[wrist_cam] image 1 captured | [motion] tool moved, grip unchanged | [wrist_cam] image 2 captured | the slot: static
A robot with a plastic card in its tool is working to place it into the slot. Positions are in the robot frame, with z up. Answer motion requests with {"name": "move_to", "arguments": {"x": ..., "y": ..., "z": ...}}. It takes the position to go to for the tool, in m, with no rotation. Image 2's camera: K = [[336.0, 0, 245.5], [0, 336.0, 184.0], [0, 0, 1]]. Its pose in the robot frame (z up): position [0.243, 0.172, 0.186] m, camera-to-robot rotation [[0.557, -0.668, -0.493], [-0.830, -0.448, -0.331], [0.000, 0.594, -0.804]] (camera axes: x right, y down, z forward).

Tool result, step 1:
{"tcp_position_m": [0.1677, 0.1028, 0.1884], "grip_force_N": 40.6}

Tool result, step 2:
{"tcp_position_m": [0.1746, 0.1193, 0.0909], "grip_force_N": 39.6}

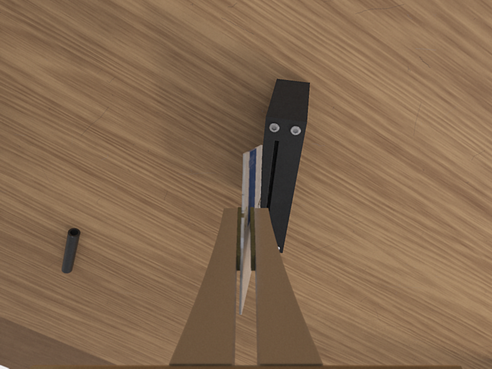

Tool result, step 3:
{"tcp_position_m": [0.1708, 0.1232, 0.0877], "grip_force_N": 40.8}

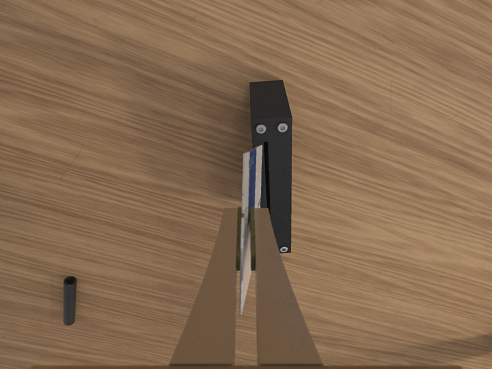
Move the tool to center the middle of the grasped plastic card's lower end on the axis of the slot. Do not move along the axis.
{"name": "move_to", "arguments": {"x": 0.1699, "y": 0.1162, "z": 0.0877}}
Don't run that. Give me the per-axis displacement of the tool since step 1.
[0.0031, 0.0204, -0.1007]
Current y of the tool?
0.1232 m
